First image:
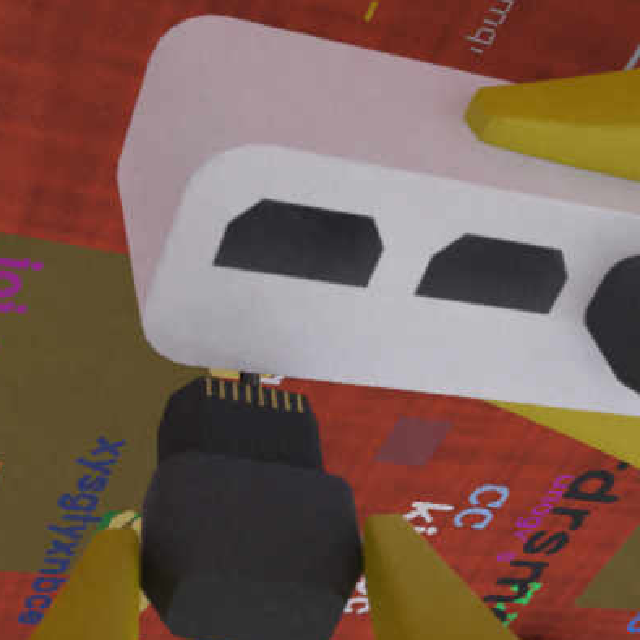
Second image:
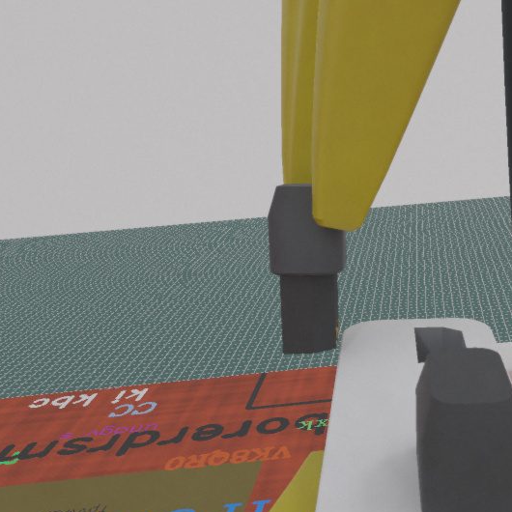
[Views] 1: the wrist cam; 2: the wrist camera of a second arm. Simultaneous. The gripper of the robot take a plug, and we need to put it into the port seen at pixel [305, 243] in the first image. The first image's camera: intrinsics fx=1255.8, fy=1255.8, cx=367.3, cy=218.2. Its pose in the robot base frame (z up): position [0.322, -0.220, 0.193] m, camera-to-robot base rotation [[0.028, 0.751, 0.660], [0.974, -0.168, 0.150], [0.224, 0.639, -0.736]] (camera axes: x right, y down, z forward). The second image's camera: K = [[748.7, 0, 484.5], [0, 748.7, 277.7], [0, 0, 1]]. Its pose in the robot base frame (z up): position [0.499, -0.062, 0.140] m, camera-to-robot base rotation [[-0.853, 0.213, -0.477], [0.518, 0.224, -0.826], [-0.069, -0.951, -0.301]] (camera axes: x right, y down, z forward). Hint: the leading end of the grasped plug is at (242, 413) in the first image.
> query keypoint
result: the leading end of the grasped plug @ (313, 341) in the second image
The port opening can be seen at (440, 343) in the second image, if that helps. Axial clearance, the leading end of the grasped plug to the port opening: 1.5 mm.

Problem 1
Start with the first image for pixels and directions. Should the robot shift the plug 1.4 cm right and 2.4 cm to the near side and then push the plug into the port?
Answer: No. Tilt the plug's back end 6.5° right and 4.1° to the far side, pivoting on its tip. Then make that move, and slide it straight in.
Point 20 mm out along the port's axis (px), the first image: (341, 344)
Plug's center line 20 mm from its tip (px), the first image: (249, 520)
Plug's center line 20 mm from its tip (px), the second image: (310, 252)
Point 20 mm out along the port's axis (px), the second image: (440, 258)
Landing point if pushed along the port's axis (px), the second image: (313, 348)
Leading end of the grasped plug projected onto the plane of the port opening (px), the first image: (240, 405)
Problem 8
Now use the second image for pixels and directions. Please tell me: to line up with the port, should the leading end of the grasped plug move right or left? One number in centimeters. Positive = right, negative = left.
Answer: 2.8
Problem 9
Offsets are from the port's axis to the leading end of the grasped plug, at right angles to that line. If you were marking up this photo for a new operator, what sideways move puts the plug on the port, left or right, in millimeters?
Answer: Right, 28 mm
